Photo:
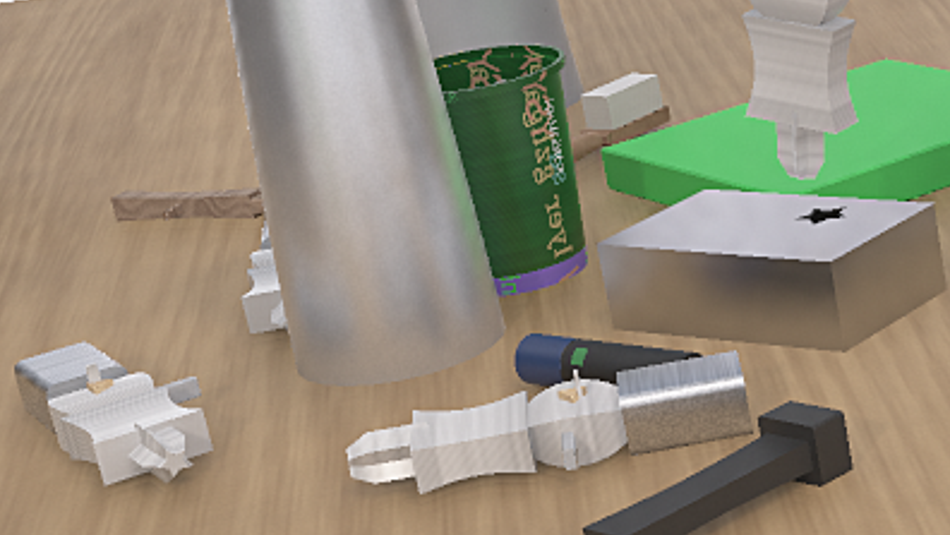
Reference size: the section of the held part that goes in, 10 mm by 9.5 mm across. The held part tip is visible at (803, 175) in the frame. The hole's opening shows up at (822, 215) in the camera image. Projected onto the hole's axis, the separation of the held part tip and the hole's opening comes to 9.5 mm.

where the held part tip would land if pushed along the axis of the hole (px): (810, 219)

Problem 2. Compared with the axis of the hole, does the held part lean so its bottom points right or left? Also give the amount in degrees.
left, 7 deg

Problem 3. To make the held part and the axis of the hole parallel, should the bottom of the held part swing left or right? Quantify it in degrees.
right, 7 deg
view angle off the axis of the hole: 74 deg
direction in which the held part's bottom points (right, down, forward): [-0.01, 0.89, 0.46]
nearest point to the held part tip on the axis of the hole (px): (815, 171)
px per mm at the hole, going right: 4.8
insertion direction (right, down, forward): [0.13, 0.91, 0.39]
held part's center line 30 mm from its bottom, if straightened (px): (779, 35)

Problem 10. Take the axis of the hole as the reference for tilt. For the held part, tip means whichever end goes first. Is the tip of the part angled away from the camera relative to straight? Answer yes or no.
yes
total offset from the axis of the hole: 3 mm
